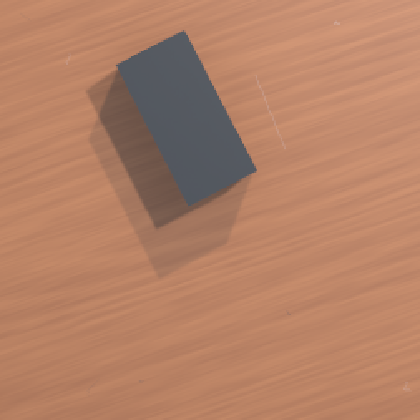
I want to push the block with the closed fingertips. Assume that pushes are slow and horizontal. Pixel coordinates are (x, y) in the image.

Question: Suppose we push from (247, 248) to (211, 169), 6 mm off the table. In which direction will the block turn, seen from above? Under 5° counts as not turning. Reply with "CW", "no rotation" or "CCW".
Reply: no rotation
